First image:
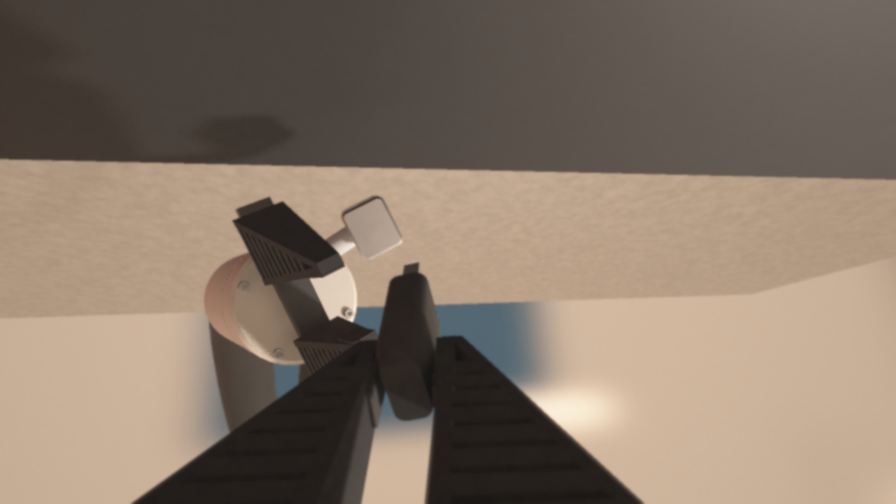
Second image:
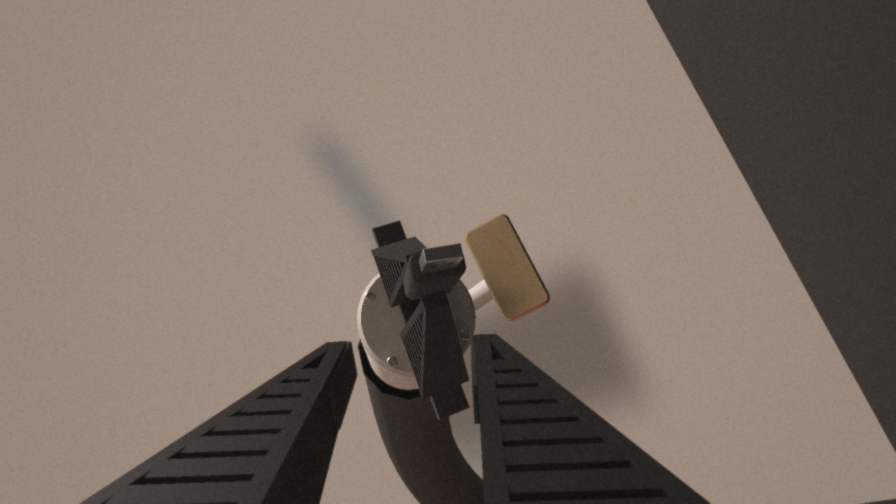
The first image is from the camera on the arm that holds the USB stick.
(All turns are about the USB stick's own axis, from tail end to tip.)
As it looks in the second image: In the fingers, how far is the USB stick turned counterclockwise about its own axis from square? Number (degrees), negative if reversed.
-8
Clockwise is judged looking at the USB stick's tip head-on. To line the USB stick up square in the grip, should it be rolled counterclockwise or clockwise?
counterclockwise
